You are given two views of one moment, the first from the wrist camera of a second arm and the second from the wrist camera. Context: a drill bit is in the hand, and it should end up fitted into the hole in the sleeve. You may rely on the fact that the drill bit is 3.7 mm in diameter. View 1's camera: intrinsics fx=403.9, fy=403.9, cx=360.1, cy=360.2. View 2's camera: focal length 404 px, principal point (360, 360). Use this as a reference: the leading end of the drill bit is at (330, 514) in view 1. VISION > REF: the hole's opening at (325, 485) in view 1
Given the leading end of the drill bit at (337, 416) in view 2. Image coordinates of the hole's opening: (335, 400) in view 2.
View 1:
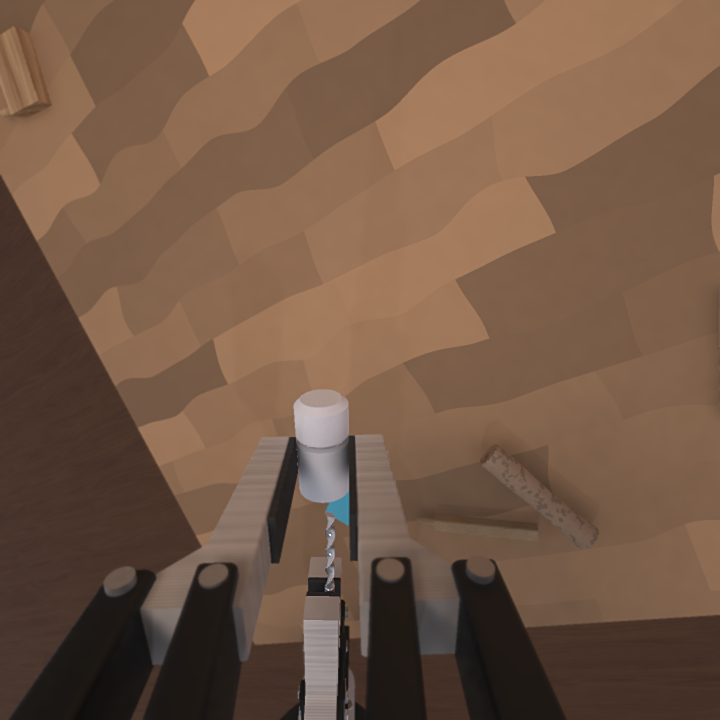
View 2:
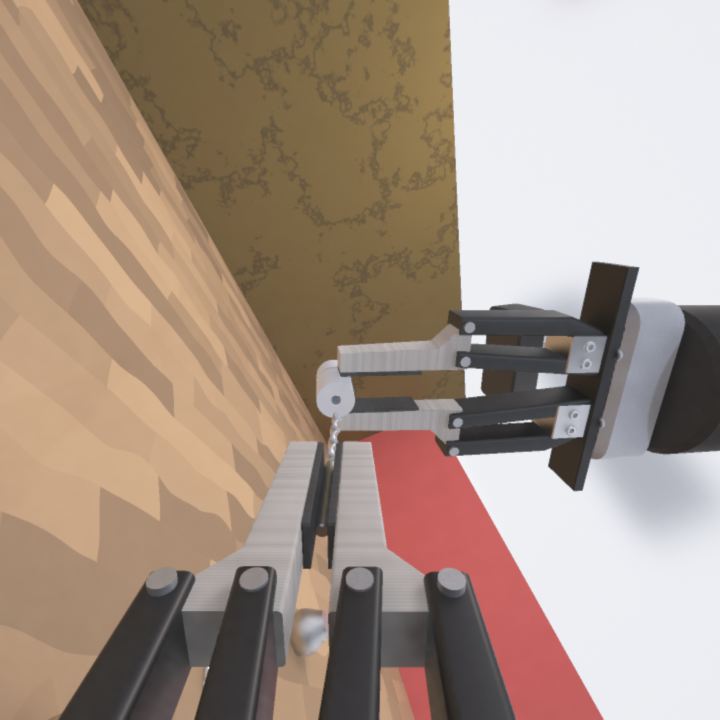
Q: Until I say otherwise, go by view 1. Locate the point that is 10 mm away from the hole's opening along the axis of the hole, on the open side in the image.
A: (326, 511)

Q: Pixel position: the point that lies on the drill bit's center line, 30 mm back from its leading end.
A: (329, 576)

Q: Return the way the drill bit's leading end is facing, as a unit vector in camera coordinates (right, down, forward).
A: [0.04, -0.89, -0.45]

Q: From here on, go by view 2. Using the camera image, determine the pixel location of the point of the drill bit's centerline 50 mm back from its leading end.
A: (326, 495)

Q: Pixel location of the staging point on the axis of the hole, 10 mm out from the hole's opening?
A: (337, 411)

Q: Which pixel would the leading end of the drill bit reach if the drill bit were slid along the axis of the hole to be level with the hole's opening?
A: (335, 403)

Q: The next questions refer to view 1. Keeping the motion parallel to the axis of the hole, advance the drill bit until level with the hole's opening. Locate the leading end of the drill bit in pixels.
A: (328, 485)

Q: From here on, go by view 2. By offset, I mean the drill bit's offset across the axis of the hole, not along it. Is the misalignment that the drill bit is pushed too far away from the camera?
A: Yes

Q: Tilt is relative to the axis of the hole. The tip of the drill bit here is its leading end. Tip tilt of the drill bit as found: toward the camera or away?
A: As found, the tip is tilted 3.0° away from the camera.

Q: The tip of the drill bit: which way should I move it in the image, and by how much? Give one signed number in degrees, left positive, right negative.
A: 5.5°

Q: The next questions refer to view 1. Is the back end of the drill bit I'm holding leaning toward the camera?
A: No.
